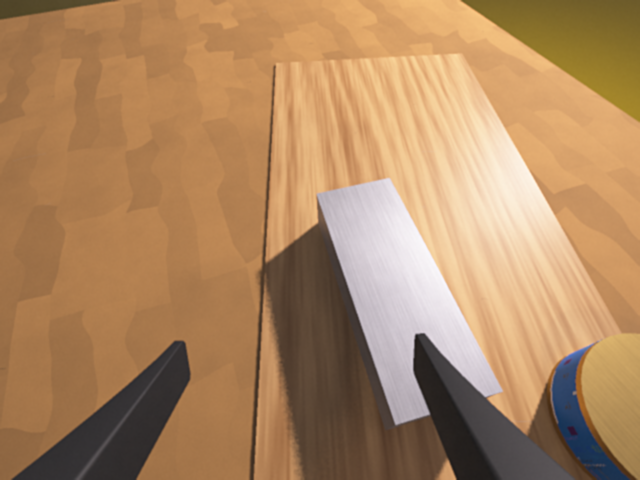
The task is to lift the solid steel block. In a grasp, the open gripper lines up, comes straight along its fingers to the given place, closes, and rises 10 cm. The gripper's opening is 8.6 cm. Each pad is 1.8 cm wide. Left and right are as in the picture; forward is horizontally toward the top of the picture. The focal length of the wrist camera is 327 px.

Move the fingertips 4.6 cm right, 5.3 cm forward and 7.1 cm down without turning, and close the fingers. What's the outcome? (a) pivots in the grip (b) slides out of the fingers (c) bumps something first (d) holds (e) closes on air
c

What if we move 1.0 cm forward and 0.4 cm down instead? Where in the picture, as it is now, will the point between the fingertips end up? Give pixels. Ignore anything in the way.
(302, 333)

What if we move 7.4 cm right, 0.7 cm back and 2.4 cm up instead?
(537, 356)

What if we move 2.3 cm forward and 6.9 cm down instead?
(310, 346)

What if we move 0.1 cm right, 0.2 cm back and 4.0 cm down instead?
(308, 381)

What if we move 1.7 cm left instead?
(255, 355)

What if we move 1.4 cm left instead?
(265, 355)

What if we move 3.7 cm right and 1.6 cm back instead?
(403, 401)

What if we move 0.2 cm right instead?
(304, 355)
